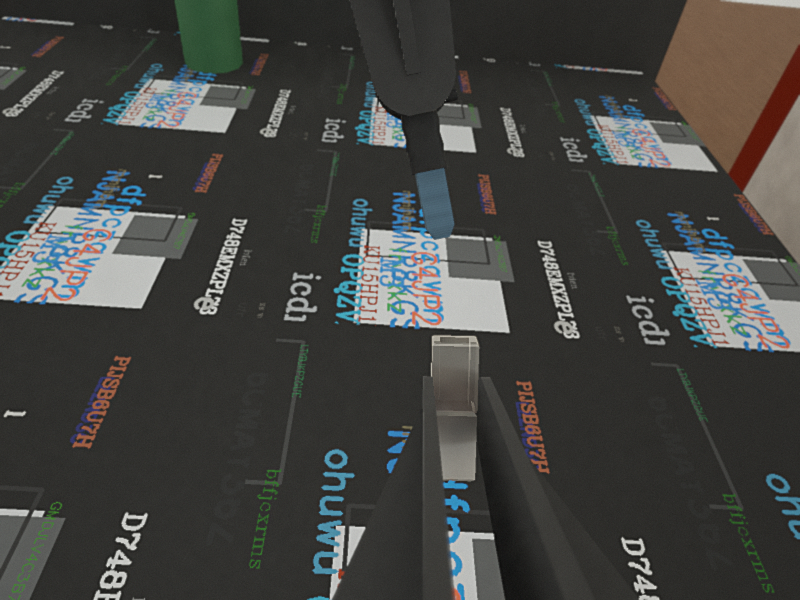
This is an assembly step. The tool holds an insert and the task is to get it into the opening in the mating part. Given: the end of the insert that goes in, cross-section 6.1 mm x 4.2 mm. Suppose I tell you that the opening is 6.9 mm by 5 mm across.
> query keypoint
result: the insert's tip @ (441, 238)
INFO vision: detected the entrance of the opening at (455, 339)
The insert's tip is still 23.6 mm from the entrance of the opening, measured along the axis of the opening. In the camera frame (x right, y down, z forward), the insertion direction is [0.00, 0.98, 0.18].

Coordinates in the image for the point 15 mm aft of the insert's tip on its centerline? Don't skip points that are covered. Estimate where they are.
(429, 171)

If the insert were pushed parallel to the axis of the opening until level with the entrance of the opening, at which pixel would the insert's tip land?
(439, 339)

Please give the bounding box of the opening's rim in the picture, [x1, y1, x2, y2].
[439, 336, 470, 342]

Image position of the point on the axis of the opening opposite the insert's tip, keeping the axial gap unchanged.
(457, 238)

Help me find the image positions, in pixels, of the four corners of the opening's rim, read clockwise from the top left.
(439, 336), (469, 337), (470, 342), (440, 342)

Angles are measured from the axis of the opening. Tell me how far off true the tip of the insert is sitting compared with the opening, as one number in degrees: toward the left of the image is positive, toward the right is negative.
-12°

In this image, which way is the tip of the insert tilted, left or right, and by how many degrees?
Right, 12 degrees

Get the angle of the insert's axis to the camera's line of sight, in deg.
85°

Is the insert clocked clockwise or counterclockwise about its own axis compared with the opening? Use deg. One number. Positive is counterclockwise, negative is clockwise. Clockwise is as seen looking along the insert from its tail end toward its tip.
6

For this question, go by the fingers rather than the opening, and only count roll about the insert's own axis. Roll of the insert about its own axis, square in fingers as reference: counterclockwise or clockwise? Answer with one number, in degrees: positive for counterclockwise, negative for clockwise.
3

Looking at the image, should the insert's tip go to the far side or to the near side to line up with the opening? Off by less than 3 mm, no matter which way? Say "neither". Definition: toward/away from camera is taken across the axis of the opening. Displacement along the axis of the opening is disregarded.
neither
